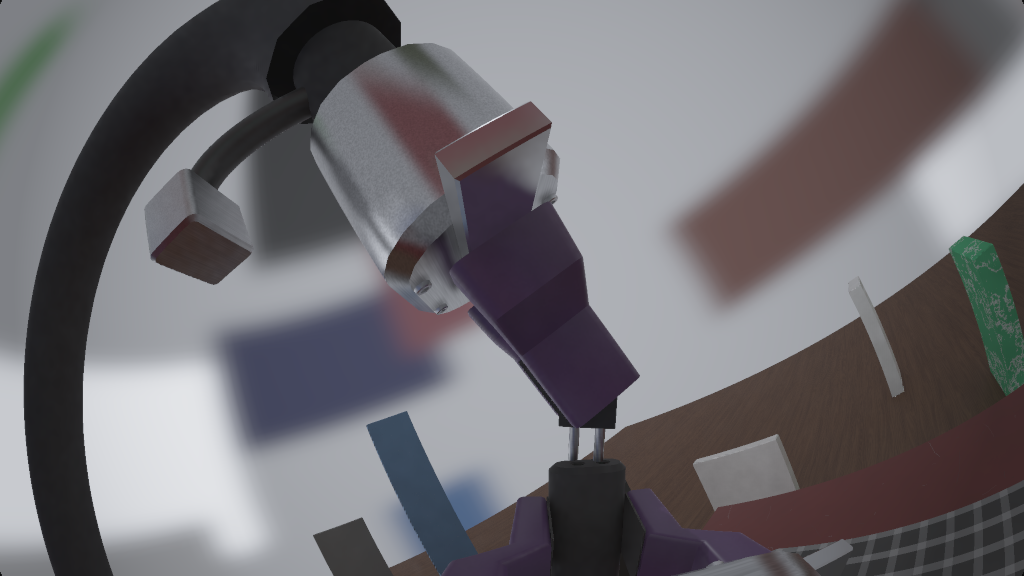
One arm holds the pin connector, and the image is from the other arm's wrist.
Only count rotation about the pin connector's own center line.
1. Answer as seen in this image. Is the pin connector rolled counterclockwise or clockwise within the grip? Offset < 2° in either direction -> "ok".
Clockwise

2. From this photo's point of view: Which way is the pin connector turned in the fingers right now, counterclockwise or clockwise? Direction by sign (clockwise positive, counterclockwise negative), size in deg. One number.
18
